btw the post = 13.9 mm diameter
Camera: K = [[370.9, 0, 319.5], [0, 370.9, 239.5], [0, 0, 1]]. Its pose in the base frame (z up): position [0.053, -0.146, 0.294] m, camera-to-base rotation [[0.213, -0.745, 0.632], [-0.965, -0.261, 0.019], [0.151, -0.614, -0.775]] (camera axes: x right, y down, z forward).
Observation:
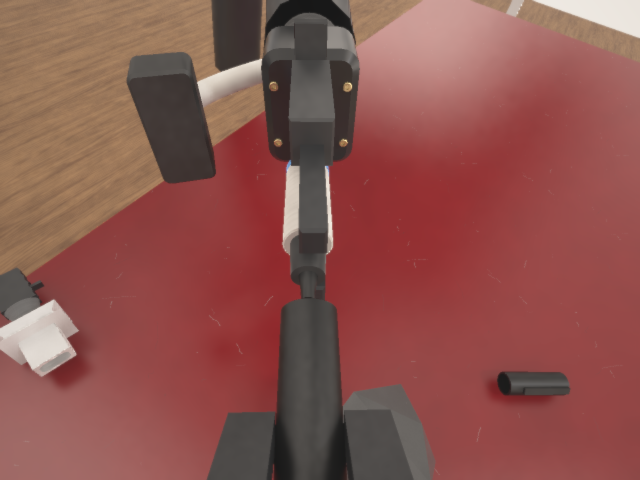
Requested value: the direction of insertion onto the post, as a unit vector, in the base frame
[0.97, 0.23, -0.07]
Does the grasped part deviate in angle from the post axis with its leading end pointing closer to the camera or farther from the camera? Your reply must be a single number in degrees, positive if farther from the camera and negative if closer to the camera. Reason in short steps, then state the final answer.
Leading end at (309, 311)
30 mm back along its center line: (309, 410)
If it were straight, that would be at (309, 407)
The difference has a component of 2.8 px farther from the camera
At about 1.24 px/mm, that's 2.8 / 1.24 = 2.3 mm
Its back end leans asin(2.3 / 30) = 4° that way, so its leading end points closer to the camera
So: -4
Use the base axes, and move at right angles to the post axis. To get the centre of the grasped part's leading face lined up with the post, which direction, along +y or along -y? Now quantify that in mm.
0.0 mm
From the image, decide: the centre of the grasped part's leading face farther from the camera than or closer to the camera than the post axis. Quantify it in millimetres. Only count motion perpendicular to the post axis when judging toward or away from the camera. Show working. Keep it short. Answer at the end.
Leading end at (309, 311), post at (308, 300)
Gap along the axis ≈ 5.6 mm
Pushed straight on, it lands at (308, 297)
Its miss has a component of 3.1 px closer to the camera
Scale that way ≈ 1.65 px/mm
Offset = 3.1 / 1.65 = 1.9 mm
So: 1.9 mm closer
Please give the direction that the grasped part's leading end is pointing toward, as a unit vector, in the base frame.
[0.97, 0.24, 0.00]
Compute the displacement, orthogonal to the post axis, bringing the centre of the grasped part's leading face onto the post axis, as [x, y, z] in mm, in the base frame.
[-0.1, 0.0, -1.9]
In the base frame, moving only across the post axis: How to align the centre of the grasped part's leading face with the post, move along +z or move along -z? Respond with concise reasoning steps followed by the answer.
Move right ≈ -0.3 mm, along [0.24, -0.96, 0.13]
Move farther from the camera ≈ 1.9 mm, along [-0.04, -0.14, -0.99]
z: -0.3 × 0.13 + 1.9 × -0.99 = -1.9 mm
So: -z
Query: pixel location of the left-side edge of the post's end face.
(302, 300)
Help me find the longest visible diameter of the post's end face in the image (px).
12
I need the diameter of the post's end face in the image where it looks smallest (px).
7
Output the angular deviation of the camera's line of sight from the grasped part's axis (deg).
63
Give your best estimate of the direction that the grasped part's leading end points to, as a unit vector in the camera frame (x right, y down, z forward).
[-0.02, -0.79, 0.62]
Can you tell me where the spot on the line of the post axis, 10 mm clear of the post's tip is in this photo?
(308, 326)
